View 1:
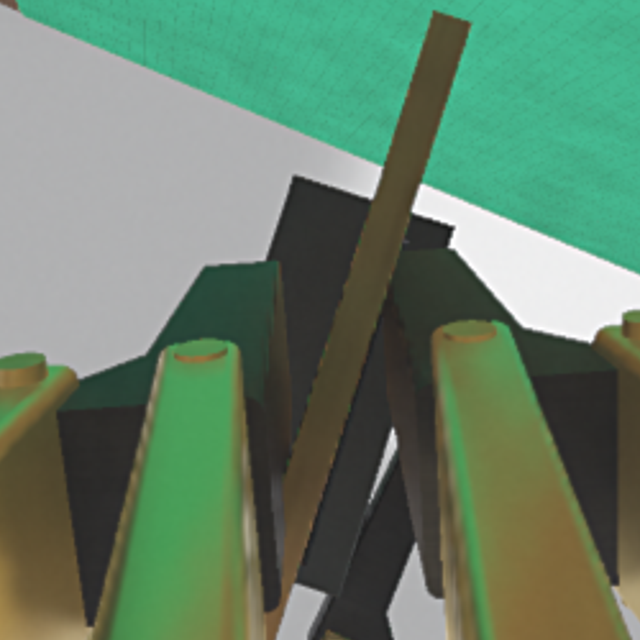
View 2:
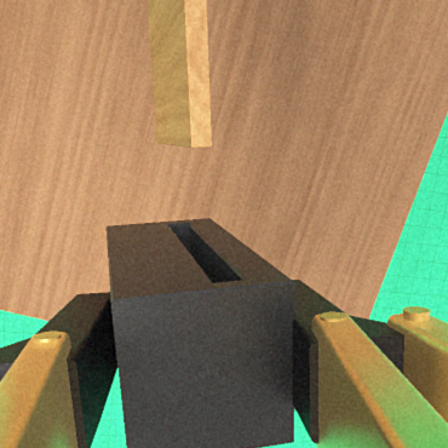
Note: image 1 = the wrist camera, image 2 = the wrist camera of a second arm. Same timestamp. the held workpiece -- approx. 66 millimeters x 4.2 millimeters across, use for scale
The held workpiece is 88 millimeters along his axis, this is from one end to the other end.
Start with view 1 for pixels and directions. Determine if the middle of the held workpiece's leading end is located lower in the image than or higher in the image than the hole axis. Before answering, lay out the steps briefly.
Leading end at (346, 342), hole at (340, 396)
Gap along the axis ≈ 25.3 mm
Pushed straight in, it lands at (345, 344)
Its miss has a component of 51.3 px toward the top of the picture
Scale that way ≈ 4.89 px/mm
Offset = 51.3 / 4.89 = 10.5 mm
Final answer: higher
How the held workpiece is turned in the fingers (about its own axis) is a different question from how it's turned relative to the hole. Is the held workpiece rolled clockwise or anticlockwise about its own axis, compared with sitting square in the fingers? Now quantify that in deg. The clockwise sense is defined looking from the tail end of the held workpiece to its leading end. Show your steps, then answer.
Across its leading end, its midline runs from (335, 339) to (357, 346)
Square in the fingers, that would run from (334, 343) to (357, 341)
So it's rolled about 22° clockwise
Final answer: clockwise, 22°
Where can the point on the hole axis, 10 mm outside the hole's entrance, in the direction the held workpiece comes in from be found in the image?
(341, 397)
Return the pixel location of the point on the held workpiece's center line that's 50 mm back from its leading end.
(349, 335)
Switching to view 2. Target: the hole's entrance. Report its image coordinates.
(198, 245)
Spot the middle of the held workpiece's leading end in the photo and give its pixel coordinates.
(178, 144)
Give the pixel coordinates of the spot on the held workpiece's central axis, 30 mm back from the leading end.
(170, 18)
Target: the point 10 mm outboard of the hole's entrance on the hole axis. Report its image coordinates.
(196, 207)
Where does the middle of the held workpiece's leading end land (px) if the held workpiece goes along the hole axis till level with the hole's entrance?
(183, 238)
